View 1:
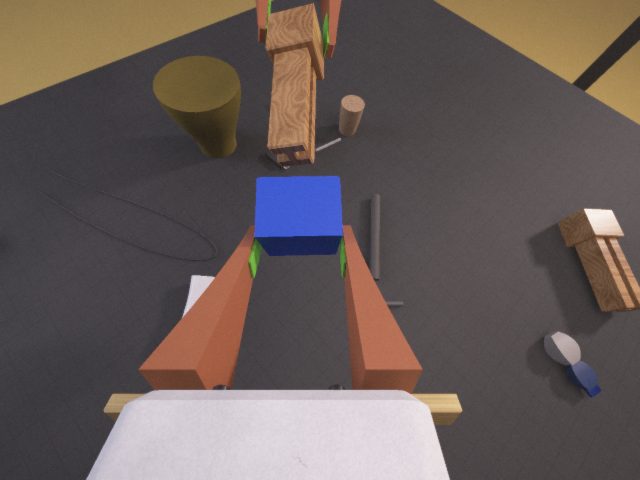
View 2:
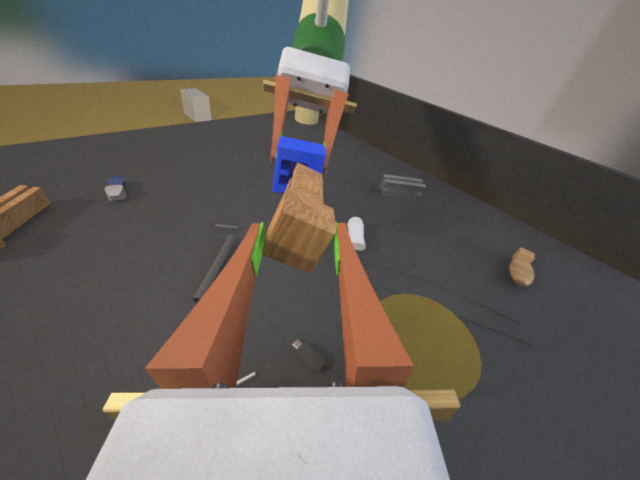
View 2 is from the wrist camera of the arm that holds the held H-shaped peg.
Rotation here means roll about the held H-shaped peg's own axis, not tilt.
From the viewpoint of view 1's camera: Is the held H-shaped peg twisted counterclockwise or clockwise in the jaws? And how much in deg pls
27° counterclockwise
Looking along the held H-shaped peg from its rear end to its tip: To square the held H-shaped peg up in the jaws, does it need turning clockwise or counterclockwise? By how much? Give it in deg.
27° counterclockwise
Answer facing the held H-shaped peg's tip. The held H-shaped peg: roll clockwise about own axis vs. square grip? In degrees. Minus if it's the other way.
-27
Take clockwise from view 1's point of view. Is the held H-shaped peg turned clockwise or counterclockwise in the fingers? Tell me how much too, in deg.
27° counterclockwise
